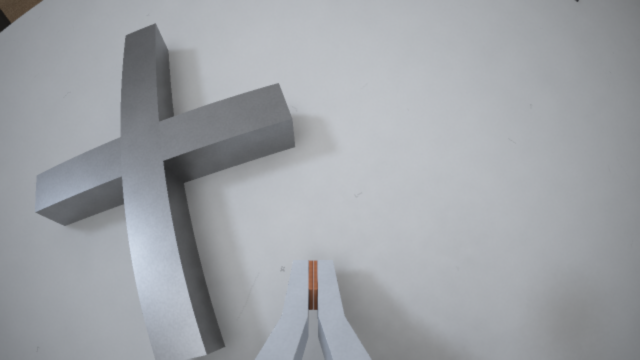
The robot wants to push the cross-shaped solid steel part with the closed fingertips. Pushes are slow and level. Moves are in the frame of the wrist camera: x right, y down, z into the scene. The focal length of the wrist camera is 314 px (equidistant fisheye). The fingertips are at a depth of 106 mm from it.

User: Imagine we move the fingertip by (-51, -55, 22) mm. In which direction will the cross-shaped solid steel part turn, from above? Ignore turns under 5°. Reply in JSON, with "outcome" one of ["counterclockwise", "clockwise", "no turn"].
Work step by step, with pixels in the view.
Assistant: The push goes from (313, 271) to (196, 125).
In the view, it goes mostly up.
The center of mass is at (152, 160). Projected to the push's height, it's at (149, 157).
The push's line passes right of the center of mass.
Pushing up, right of the center of mass, turns it counterclockwise.
Answer: {"outcome": "counterclockwise"}

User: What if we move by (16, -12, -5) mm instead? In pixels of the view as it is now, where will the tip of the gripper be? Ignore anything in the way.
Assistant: (360, 240)
